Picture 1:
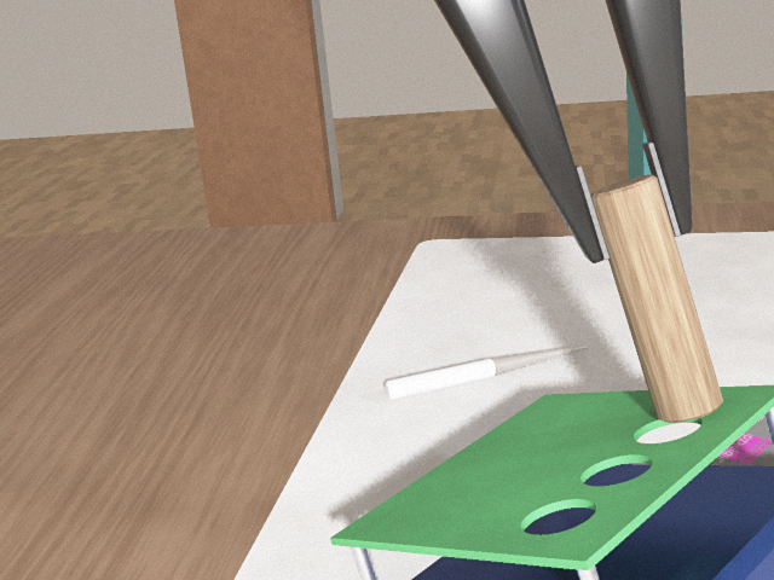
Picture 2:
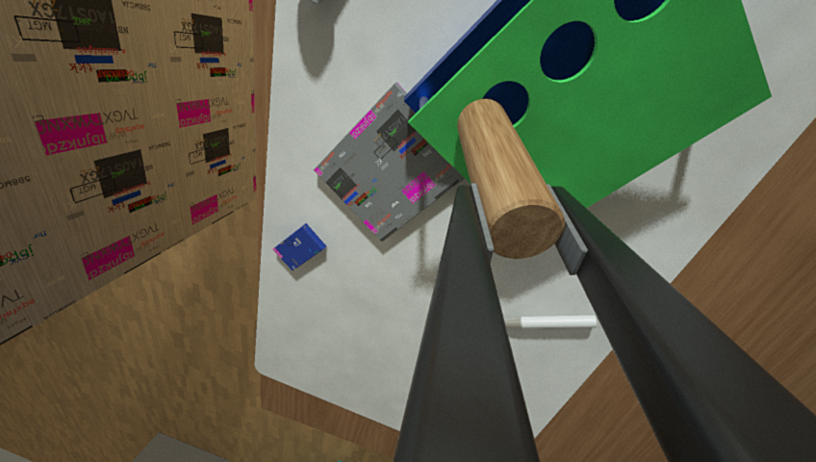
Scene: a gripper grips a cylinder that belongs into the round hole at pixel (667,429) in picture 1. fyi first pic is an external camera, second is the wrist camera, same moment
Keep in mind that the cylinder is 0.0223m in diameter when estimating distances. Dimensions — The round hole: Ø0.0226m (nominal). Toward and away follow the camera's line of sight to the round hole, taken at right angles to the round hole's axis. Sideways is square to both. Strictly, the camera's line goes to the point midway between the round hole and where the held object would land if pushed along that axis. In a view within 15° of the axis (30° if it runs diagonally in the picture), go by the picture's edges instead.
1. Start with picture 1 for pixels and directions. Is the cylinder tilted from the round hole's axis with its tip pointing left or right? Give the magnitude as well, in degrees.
right, 0.9 degrees

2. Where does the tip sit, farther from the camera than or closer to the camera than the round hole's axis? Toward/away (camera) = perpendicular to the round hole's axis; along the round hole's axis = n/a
farther

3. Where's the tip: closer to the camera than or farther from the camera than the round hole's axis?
farther

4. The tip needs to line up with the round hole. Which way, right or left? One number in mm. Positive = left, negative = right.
8.7

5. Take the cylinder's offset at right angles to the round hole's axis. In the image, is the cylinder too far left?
No

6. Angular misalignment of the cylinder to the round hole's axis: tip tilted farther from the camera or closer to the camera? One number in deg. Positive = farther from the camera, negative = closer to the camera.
-1.2
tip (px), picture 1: (690, 410)
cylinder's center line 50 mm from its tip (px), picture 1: (647, 268)
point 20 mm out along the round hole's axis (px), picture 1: (651, 372)
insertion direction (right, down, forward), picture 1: [0.30, 0.94, 0.15]
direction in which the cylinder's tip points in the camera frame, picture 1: [0.31, 0.94, 0.13]
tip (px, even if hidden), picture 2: (481, 122)
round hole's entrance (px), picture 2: (504, 107)
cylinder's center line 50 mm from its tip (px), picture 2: (503, 179)
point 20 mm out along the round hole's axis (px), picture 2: (514, 123)
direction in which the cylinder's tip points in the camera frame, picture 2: [0.01, -0.65, 0.76]
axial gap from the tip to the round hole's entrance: 1.4 mm
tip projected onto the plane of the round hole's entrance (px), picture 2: (480, 121)
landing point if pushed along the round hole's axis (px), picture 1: (691, 414)

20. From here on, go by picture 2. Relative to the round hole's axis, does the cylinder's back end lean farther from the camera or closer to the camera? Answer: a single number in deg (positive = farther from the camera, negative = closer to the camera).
1.5

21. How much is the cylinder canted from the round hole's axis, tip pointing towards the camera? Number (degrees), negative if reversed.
1.5
